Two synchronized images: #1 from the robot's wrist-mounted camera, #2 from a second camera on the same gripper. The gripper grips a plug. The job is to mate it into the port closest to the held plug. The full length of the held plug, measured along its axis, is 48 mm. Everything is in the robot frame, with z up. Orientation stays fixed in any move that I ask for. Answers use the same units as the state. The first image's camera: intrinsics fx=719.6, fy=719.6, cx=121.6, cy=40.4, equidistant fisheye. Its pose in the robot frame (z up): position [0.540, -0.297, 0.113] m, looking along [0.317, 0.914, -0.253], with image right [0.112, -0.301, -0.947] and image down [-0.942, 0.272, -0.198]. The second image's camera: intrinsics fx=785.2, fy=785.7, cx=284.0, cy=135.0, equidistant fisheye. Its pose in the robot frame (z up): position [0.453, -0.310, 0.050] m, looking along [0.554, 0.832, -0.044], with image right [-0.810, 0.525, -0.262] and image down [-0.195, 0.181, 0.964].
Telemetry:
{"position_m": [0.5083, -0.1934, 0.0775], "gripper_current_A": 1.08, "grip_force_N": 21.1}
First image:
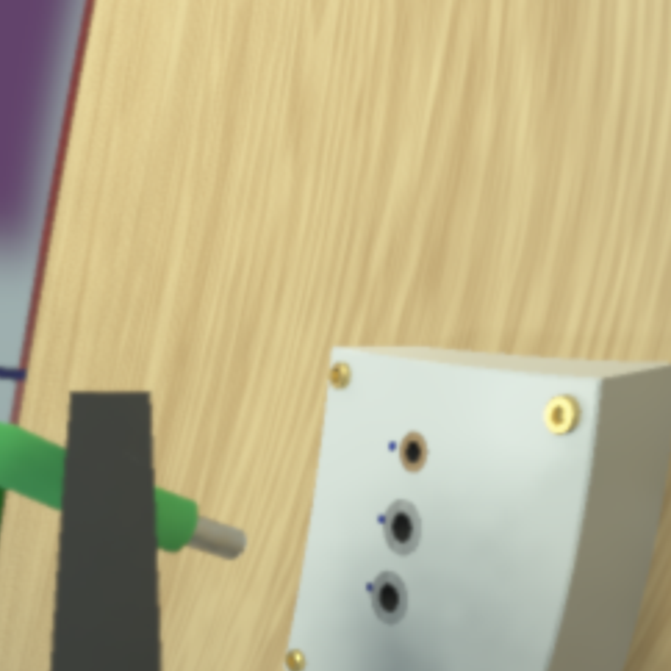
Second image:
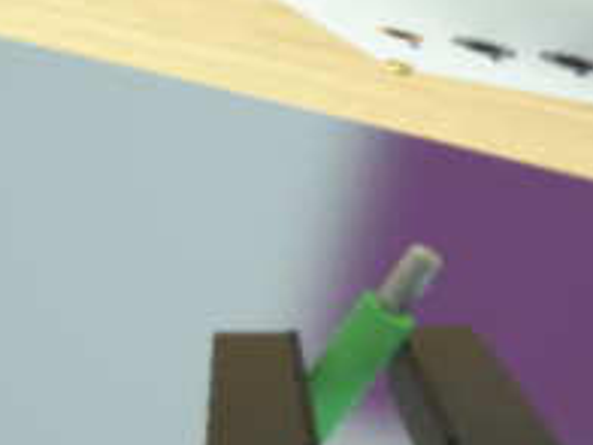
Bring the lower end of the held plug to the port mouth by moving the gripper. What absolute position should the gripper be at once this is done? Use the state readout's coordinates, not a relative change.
[0.5078, -0.1937, 0.0449]
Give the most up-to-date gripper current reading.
1.08 A
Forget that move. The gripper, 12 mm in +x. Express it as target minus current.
[0.0120, 0.0000, 0.0000]
